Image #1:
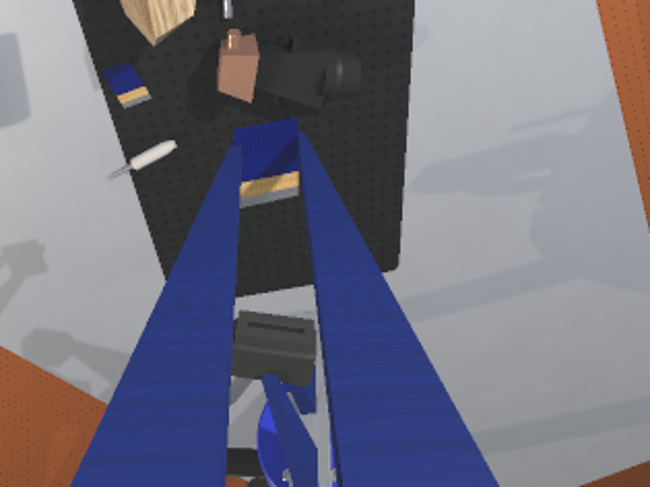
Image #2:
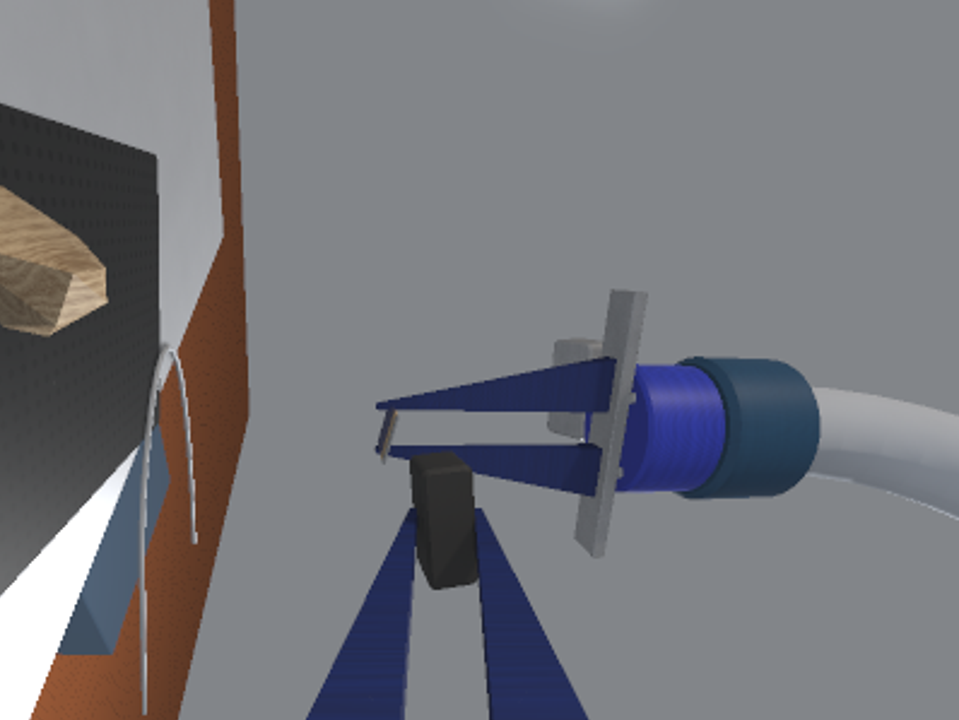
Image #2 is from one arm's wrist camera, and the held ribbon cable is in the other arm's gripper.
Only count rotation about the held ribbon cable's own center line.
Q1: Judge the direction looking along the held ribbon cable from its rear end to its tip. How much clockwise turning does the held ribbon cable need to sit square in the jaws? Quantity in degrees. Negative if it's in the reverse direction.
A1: 14.2
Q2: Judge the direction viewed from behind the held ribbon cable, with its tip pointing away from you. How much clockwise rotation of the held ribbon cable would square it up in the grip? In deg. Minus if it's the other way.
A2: 14.2
